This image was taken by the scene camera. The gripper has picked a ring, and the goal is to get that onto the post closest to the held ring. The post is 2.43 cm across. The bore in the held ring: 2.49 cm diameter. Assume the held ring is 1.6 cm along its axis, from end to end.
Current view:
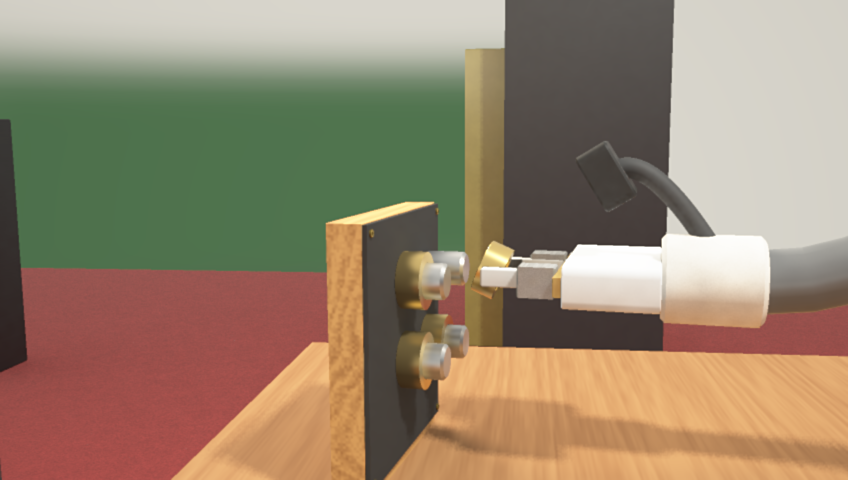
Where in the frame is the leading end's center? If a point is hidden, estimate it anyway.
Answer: (482,265)

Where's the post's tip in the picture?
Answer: (466,268)

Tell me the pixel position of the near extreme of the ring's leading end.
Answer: (479,265)

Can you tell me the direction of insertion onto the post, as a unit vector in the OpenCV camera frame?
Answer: [-0.96, -0.03, 0.28]

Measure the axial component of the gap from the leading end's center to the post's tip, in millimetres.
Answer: 12

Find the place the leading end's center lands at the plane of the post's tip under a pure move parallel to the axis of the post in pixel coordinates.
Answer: (465,264)

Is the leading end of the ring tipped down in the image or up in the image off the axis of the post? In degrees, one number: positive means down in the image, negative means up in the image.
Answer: -23

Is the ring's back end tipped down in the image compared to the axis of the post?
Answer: yes

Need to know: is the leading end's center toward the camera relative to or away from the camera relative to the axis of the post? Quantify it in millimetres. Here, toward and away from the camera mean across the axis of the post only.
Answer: Unclear from this view: somewhere between 13 mm toward and 1 mm away. A closer look or another angle would help.

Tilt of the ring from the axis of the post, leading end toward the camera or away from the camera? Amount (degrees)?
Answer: 6 degrees toward
